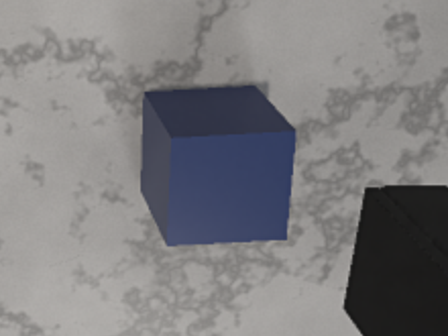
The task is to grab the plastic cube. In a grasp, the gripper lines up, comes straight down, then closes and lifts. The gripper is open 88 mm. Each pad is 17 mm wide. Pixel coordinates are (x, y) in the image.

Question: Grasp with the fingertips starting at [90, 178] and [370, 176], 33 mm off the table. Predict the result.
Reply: It's held firmly, and lifts cleanly.
